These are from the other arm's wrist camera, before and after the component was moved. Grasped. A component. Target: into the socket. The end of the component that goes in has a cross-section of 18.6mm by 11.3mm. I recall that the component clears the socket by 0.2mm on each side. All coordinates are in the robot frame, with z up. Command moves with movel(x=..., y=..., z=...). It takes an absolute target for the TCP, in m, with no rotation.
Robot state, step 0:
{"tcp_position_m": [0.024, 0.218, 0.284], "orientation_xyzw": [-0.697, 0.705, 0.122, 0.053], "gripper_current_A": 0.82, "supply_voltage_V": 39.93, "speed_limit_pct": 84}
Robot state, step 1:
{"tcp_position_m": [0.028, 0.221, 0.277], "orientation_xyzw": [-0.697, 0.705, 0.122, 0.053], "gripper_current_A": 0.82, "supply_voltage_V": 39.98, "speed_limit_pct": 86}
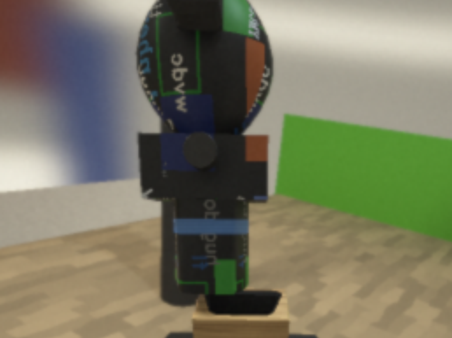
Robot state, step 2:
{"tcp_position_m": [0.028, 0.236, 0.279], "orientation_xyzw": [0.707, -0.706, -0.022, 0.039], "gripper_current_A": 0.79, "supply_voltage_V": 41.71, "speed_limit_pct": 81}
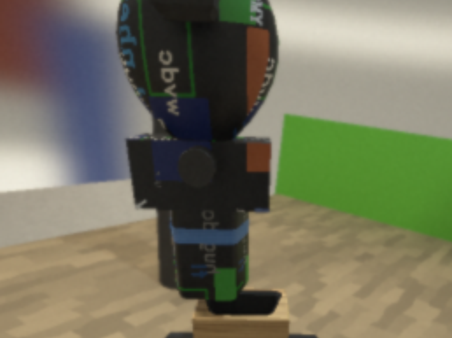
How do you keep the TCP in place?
movel(x=0.028, y=0.236, z=0.279)
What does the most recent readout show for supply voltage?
41.71 V
